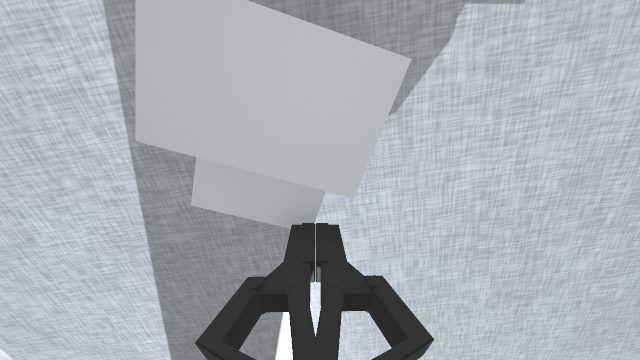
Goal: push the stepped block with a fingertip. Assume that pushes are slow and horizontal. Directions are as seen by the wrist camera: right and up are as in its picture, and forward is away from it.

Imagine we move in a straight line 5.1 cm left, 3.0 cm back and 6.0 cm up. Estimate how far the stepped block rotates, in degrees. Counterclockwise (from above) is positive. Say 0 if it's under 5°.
-9

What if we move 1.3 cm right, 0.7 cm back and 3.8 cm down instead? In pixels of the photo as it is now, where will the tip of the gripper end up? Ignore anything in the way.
[344, 320]

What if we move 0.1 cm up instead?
[315, 231]

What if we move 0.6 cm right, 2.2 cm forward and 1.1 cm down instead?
[327, 244]
